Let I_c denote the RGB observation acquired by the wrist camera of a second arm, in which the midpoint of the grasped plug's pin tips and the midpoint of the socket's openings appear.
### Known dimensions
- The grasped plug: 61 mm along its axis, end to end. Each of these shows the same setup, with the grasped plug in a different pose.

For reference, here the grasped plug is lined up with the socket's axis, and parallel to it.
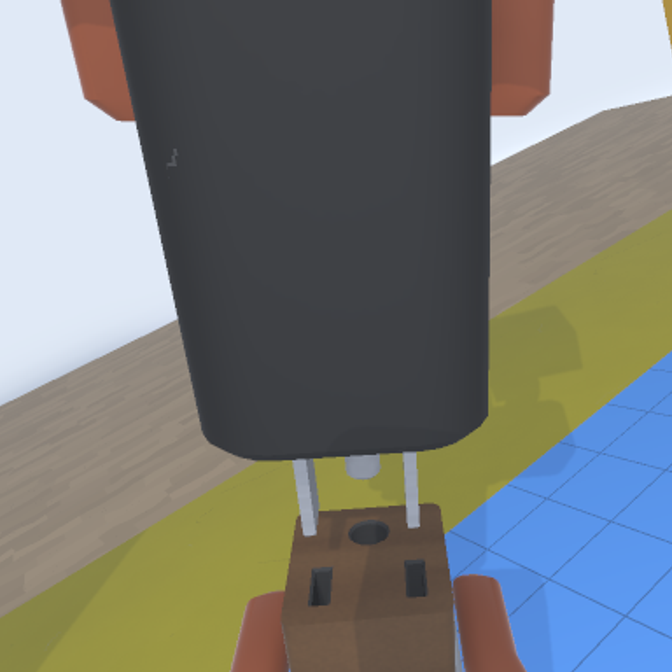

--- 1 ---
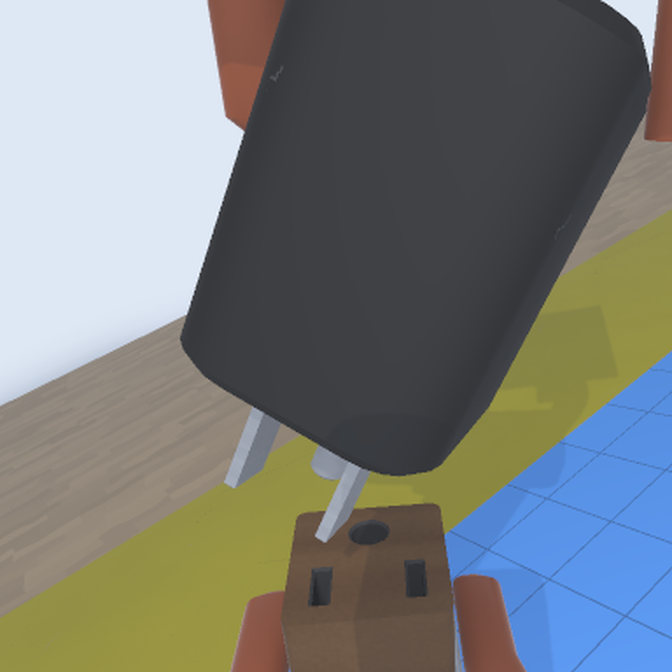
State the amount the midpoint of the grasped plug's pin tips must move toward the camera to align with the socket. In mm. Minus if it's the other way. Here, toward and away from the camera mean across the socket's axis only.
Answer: -0.5

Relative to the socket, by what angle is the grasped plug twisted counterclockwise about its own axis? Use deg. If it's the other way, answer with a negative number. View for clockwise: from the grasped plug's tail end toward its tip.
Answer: -24

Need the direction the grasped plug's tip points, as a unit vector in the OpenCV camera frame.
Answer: [-0.43, 0.82, 0.38]

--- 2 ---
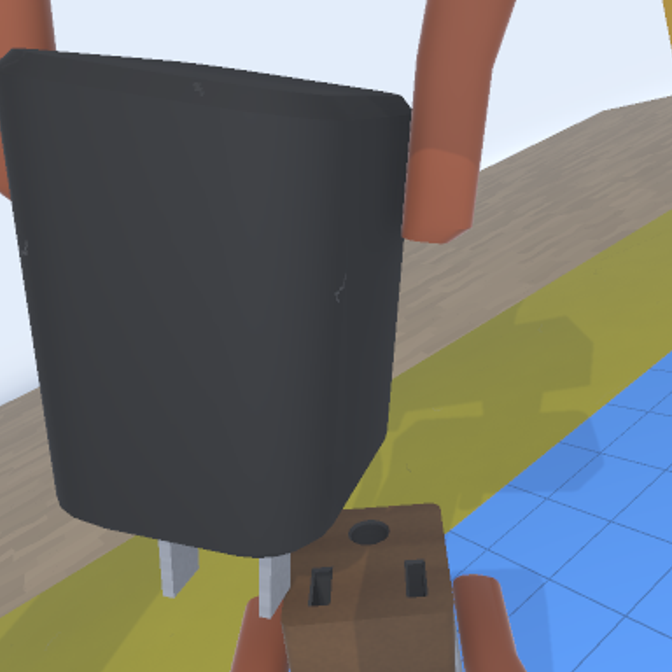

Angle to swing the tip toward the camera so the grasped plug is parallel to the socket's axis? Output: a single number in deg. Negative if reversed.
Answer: 0

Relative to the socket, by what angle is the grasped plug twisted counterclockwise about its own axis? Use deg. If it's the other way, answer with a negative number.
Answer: -16

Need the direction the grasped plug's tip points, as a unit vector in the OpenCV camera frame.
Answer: [-0.13, 0.89, 0.44]

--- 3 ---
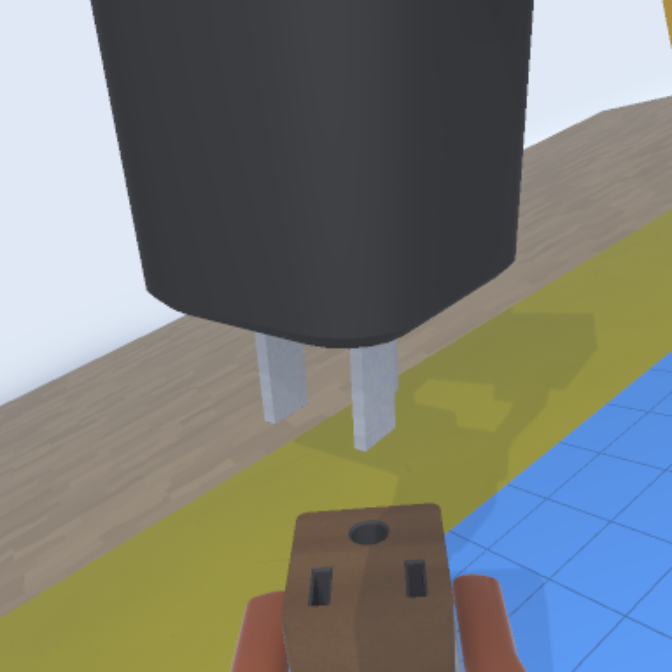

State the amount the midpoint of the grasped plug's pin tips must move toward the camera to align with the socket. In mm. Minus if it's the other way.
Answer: -0.1

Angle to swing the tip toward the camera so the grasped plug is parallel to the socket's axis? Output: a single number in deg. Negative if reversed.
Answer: 1

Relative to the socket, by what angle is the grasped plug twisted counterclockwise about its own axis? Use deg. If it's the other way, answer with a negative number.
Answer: -33

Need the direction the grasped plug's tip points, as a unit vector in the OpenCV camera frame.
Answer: [-0.04, 0.87, 0.49]

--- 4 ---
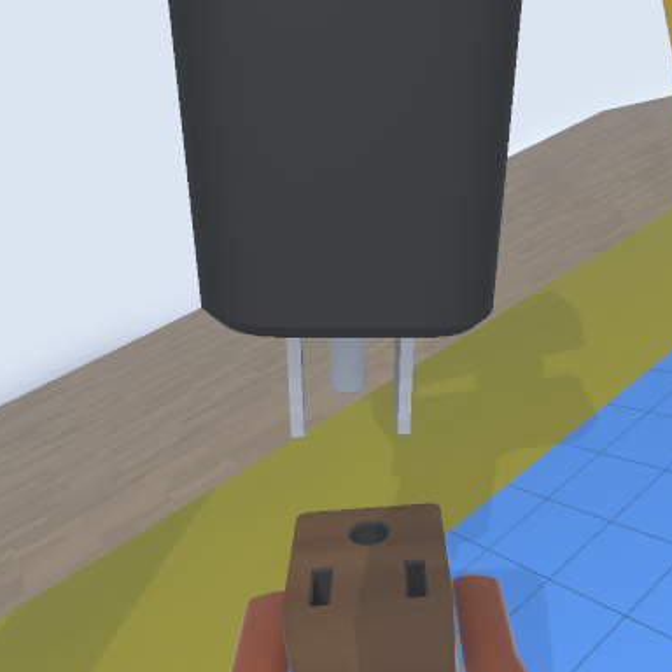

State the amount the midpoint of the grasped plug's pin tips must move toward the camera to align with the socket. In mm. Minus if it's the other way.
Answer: 4.5

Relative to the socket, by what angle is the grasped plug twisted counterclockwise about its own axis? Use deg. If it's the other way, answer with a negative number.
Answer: 4

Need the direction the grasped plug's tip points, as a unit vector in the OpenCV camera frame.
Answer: [-0.08, 0.88, 0.47]

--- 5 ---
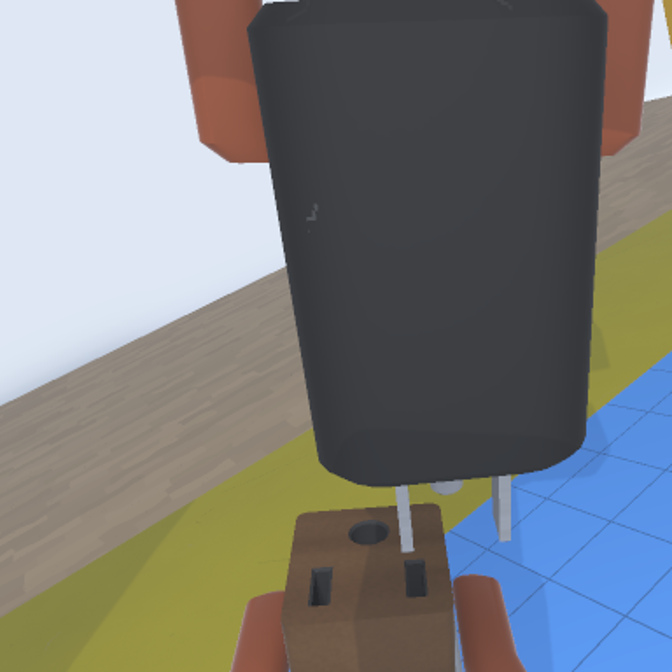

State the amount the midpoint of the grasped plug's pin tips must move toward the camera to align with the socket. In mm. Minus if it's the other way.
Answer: 0.9

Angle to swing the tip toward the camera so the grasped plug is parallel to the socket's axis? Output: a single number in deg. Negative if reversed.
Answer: 1

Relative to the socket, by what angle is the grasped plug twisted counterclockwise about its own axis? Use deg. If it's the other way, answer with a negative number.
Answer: 0

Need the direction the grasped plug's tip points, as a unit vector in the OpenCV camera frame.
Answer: [0.03, 0.87, 0.49]

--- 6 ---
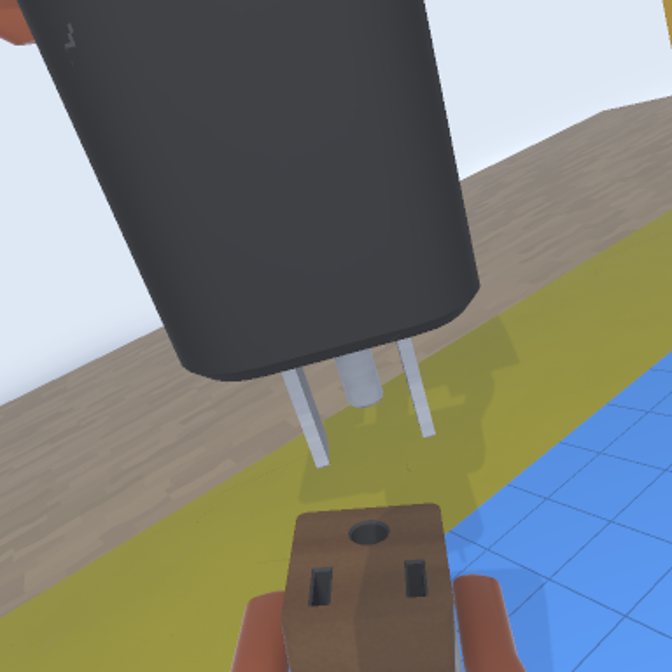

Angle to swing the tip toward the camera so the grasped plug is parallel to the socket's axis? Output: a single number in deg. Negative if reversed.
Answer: 0

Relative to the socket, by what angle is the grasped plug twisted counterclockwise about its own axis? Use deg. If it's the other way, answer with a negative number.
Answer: 5

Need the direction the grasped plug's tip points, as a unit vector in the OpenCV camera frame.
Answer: [0.19, 0.84, 0.51]

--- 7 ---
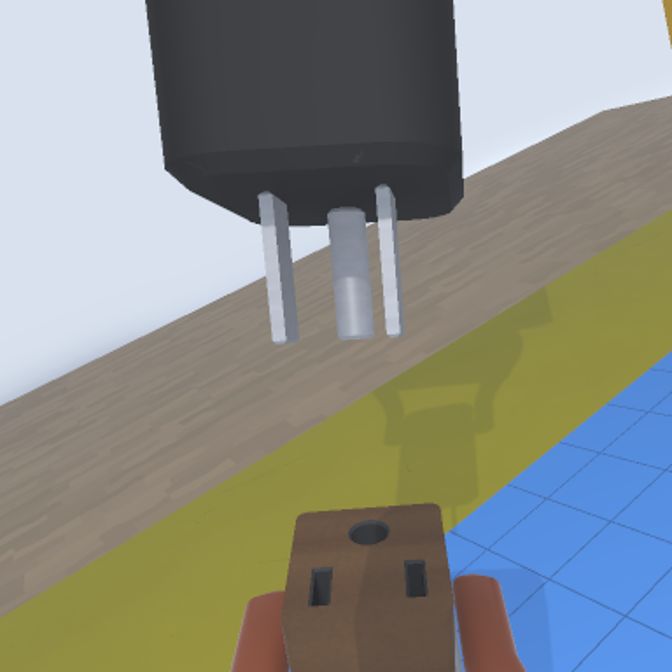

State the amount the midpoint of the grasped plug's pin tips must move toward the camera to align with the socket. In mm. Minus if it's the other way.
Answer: 2.9

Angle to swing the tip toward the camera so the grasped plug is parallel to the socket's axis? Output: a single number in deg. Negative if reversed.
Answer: -21

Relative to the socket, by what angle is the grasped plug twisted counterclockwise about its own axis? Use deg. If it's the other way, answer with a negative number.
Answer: -6

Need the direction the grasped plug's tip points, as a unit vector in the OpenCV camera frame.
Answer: [0.06, 0.99, 0.14]
